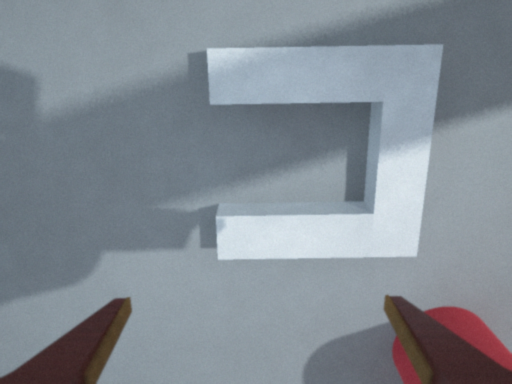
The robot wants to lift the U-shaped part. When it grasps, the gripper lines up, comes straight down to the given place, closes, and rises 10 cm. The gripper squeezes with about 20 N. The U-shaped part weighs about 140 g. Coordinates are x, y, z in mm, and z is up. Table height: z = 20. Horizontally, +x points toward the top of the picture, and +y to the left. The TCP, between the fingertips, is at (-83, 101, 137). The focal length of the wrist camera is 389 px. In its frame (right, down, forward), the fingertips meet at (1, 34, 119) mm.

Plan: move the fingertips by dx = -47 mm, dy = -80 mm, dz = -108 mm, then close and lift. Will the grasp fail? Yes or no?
Yes

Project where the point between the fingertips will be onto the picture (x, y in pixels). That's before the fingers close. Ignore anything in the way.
(388, 265)
